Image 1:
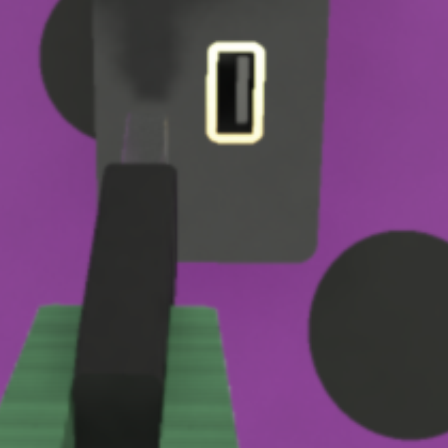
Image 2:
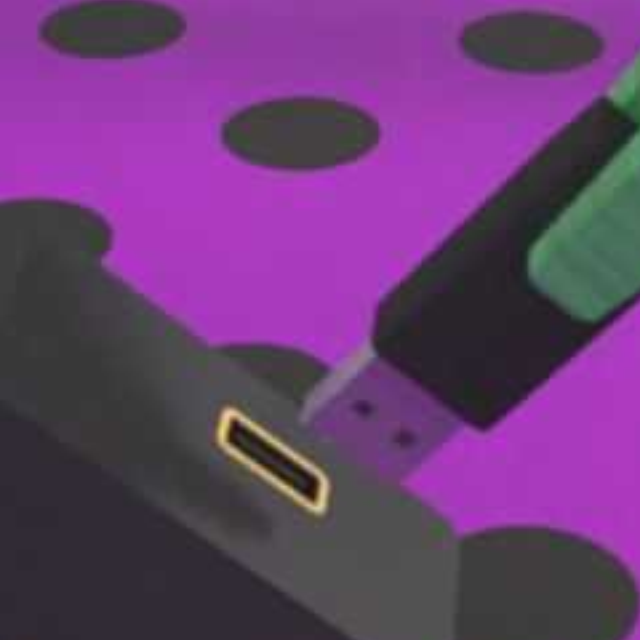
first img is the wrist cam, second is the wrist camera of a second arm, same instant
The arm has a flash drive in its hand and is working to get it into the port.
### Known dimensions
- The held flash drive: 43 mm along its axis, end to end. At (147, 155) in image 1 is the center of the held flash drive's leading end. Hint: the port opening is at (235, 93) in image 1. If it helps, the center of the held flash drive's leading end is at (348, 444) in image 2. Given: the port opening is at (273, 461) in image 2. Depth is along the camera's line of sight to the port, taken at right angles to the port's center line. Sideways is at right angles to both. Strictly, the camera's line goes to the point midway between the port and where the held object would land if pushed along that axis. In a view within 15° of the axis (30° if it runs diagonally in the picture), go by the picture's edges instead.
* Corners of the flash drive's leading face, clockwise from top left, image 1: (128, 111), (167, 111), (167, 198), (129, 198)
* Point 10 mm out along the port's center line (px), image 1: (235, 137)
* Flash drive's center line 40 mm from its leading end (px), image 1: (120, 417)
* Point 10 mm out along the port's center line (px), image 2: (333, 405)
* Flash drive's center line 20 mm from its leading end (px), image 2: (485, 320)
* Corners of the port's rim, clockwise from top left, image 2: (230, 414), (321, 479), (316, 508), (223, 442)
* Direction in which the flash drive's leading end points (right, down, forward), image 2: [-0.66, 0.55, 0.51]
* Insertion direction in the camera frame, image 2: [-0.66, 0.55, 0.51]
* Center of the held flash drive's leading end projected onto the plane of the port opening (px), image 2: (262, 522)
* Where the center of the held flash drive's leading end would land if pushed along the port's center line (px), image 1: (154, 93)
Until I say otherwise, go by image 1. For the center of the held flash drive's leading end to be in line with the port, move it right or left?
Right
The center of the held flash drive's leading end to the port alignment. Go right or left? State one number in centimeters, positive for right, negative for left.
1.0
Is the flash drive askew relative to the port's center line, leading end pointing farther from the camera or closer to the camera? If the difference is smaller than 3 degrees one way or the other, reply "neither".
neither
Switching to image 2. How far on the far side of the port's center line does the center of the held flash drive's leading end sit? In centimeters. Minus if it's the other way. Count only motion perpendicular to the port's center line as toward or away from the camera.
-1.0
